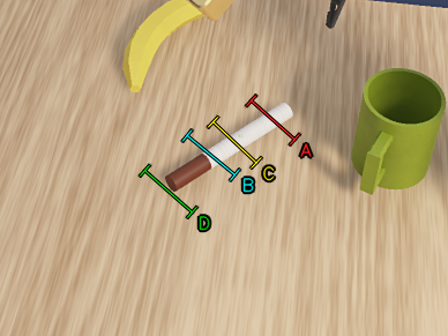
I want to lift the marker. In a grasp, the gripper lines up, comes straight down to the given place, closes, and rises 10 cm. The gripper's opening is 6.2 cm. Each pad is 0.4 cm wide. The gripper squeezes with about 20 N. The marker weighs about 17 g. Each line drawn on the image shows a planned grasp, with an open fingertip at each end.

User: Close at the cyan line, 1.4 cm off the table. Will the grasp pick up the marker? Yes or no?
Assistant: No
